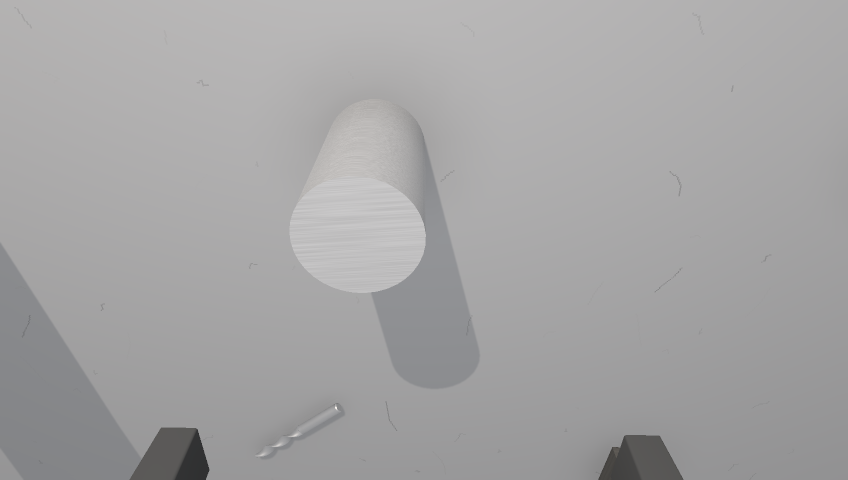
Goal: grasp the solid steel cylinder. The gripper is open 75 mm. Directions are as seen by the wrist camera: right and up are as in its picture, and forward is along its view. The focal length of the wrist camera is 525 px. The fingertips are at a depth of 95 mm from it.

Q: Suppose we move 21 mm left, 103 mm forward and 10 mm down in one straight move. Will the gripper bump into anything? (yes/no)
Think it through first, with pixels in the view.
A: Path of the gripper's tip: (411, 453) to (361, 370)
Height above the table: 182 mm to 100 mm
Nothing is in the way.
Answer: no
